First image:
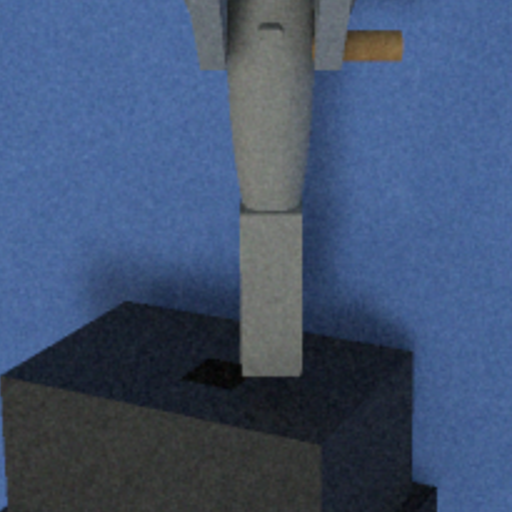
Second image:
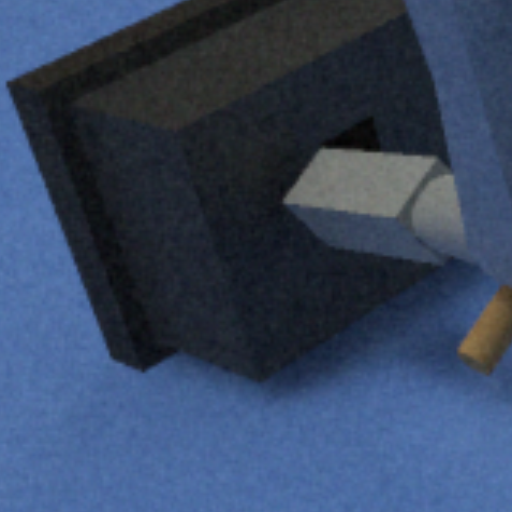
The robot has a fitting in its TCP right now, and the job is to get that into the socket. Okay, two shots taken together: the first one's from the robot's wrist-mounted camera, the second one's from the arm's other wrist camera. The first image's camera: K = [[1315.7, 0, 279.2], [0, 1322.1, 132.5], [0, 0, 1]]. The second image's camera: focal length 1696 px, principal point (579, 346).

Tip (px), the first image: (271, 360)
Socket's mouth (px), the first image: (220, 373)
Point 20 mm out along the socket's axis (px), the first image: (217, 210)
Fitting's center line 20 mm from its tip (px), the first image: (271, 204)
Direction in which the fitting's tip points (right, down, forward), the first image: [0.00, 0.92, 0.40]
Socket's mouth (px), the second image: (355, 161)
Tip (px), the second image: (323, 197)
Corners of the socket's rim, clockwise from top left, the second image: (319, 144), (372, 115), (389, 178), (337, 208)
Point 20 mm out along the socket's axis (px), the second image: (490, 194)
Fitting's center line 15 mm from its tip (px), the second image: (406, 207)
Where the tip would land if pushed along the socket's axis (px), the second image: (305, 192)
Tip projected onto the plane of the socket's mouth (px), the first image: (272, 382)
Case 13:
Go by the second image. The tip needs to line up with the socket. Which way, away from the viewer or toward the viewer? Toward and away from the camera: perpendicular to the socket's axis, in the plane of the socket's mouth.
Away
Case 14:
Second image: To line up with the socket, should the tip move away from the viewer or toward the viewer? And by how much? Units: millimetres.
5.2 mm away
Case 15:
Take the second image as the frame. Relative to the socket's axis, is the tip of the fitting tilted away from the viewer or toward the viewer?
Away
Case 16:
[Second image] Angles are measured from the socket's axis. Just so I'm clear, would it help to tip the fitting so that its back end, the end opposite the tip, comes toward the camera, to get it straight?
No
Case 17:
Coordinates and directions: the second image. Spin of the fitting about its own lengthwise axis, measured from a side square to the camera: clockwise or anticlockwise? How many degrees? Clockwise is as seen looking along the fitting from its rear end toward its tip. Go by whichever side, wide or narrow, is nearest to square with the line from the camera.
33° clockwise
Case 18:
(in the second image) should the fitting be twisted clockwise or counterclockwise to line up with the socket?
clockwise
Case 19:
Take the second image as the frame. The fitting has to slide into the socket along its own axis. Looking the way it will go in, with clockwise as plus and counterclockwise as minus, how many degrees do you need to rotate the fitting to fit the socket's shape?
+26°
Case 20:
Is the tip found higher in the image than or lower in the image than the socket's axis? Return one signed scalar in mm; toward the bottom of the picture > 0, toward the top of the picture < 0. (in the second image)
4.1
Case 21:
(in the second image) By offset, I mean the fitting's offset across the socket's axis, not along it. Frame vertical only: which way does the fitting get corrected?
Toward the top
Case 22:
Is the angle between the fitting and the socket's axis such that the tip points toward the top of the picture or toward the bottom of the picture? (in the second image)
Down
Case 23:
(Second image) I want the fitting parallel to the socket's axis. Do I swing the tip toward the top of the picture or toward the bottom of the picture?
Up
